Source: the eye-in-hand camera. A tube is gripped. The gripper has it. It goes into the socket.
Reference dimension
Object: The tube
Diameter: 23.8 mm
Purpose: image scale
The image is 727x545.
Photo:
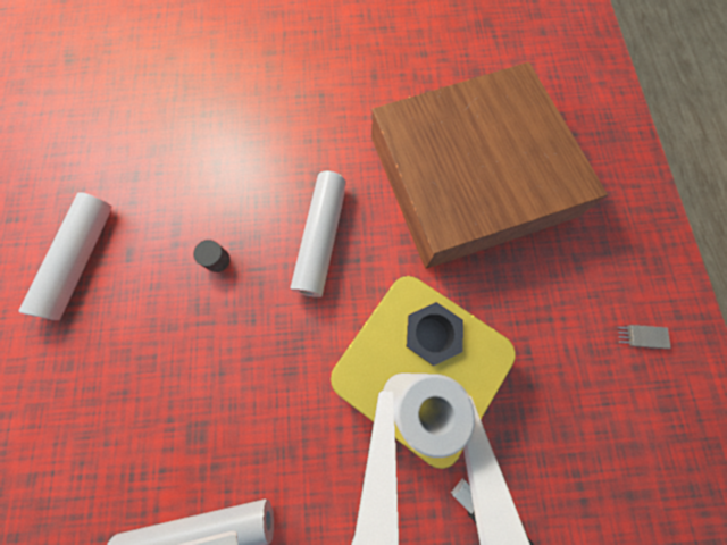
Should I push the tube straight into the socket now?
Not yet. Shift the tube 24.4 mm right and 37.7 mm up in the image. Then slide it straight in.

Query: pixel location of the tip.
[404, 395]

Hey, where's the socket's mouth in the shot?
[435, 332]

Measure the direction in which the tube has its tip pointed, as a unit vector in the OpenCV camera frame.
[0.01, 0.27, 0.96]

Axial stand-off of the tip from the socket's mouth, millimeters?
Can't tell exactly when looking along the axis: roughly 5 to 30 mm. A look from the side would settle it.

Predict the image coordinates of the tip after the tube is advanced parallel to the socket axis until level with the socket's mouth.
[399, 392]

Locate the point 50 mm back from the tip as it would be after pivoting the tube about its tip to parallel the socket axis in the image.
[416, 402]

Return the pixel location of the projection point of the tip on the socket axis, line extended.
[443, 328]
